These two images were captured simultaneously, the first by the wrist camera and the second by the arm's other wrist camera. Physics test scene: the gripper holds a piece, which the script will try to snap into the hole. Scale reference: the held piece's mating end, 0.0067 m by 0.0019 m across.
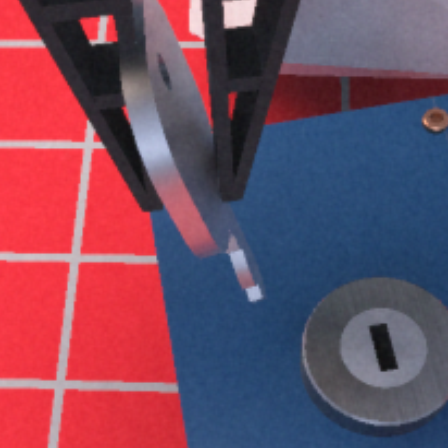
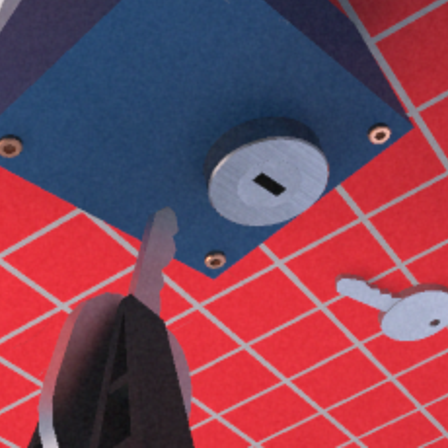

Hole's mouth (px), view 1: [383, 347]
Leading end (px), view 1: [259, 295]
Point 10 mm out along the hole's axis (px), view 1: [394, 317]
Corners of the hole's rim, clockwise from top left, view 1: [368, 326], [386, 322], [398, 369], [380, 372]
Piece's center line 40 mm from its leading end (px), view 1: [159, 91]
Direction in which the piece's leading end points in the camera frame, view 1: [0.32, 0.45, 0.84]
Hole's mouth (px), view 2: [269, 184]
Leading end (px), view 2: [167, 210]
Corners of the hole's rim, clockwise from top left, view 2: [251, 180], [262, 171], [287, 188], [277, 196]
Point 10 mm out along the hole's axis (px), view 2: [282, 226]
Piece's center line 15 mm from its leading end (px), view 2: [150, 281]
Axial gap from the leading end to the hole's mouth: 0.6 mm
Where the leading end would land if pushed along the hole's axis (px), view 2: [167, 208]
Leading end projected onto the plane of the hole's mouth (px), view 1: [259, 297]
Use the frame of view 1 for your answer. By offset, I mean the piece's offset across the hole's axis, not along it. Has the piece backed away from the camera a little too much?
Yes
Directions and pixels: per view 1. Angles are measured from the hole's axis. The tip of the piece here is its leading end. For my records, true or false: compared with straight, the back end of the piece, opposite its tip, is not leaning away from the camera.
False
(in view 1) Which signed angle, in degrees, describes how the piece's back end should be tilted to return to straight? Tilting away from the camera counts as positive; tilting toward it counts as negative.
-4°
